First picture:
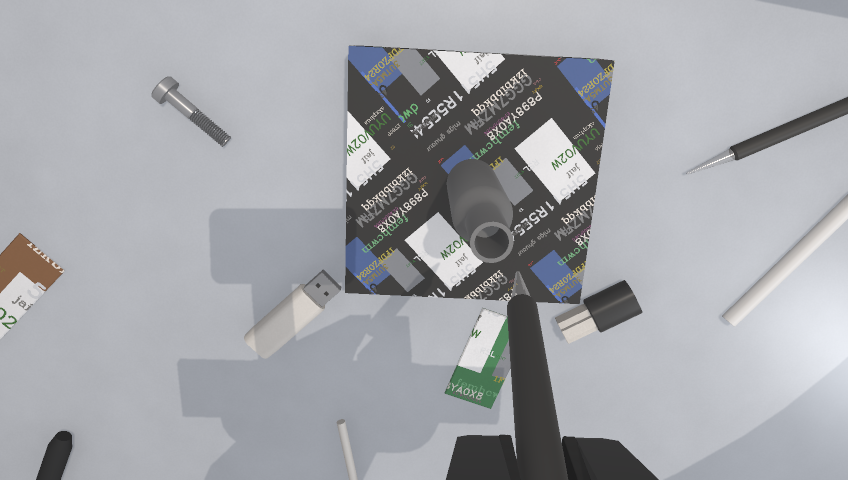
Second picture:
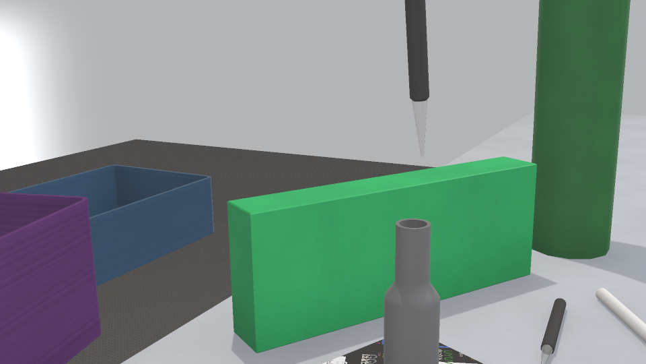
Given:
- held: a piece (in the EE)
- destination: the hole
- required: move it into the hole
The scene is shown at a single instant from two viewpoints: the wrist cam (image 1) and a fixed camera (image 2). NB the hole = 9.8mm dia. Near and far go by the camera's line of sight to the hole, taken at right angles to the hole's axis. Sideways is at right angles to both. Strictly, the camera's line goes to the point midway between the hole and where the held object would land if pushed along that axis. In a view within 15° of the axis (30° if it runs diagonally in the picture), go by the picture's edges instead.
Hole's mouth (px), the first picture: (491,242)
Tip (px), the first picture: (517,273)
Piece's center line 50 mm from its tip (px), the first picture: (530,378)
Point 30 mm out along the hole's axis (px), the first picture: (505,282)
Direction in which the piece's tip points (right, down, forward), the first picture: [0.10, -0.32, 0.94]
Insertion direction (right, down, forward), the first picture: [0.00, -0.31, 0.95]
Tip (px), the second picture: (422,156)
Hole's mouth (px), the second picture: (413,223)
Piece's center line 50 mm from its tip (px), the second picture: (415,8)
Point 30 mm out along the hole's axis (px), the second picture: (414,139)
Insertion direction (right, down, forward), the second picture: [0.02, 0.97, 0.24]
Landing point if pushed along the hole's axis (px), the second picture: (421,221)
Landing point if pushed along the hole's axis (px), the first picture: (505,243)

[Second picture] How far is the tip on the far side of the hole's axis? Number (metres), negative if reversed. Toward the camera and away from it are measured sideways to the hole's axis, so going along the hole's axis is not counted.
+0.003

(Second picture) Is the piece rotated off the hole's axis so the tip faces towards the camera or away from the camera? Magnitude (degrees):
Away, 5 degrees

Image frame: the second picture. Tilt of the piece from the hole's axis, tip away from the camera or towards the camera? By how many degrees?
Away, 5 degrees

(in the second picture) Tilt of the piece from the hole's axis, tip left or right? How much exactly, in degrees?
Right, 4 degrees

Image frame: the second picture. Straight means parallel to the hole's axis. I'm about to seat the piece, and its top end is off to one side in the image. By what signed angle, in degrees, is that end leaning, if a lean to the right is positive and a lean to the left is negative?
-4°

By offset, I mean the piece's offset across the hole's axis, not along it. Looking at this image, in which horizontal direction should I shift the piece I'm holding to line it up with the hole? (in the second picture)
To the left.

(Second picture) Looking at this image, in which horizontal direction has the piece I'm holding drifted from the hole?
To the right.

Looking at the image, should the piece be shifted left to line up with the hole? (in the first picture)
Yes

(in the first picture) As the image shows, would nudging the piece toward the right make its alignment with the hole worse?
Yes
